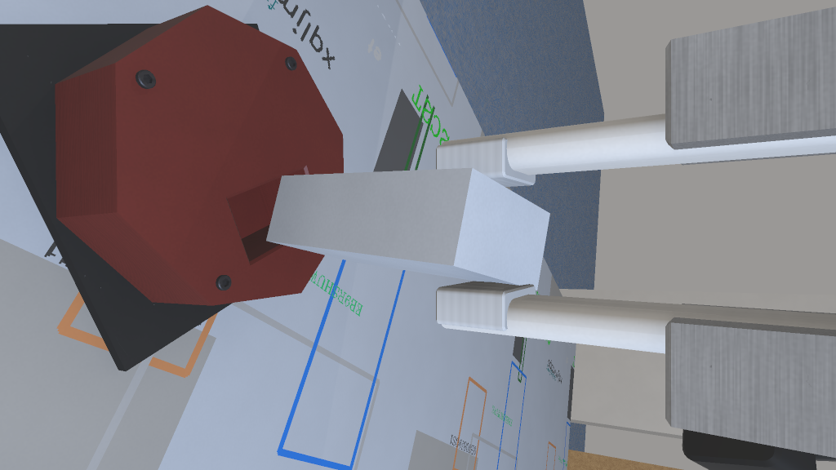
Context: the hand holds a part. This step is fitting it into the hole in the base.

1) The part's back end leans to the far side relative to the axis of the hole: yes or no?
No
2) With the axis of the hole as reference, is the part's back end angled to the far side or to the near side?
Near side
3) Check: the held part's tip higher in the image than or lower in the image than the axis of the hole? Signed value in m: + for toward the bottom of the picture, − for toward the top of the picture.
0.0049
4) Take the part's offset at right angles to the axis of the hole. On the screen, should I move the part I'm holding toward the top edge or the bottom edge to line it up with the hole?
top
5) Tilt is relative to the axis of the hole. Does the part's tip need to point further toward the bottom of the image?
Yes
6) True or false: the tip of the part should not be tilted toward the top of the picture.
True
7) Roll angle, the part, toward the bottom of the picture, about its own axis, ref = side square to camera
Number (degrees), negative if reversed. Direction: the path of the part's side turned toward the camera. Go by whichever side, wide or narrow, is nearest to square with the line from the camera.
-11
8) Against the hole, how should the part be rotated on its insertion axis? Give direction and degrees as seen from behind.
Anticlockwise 35°
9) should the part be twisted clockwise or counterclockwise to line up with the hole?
counterclockwise
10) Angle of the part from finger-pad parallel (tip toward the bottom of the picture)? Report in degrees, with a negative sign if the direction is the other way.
-4
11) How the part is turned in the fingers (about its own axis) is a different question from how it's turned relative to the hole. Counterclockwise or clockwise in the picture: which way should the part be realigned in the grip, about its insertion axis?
counterclockwise
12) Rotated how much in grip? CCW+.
-13°
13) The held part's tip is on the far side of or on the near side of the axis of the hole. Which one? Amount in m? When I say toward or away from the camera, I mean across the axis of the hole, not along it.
Far side, 0.0007 m
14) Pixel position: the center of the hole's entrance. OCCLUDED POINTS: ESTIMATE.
(280, 211)
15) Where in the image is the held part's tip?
(321, 222)
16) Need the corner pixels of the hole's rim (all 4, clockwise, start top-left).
(229, 198), (305, 168), (321, 221), (251, 261)
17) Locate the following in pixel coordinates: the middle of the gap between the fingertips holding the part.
(456, 234)
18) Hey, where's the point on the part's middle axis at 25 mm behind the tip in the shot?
(369, 225)
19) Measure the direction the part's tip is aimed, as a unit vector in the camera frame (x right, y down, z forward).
[-0.75, -0.07, 0.66]
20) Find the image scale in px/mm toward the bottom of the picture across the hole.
2.7
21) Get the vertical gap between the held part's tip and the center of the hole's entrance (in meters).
0.0183 m
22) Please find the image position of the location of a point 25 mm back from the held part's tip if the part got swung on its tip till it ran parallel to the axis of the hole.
(381, 219)
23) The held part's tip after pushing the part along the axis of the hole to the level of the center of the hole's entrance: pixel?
(283, 224)
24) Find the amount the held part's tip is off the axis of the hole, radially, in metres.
0.0049 m
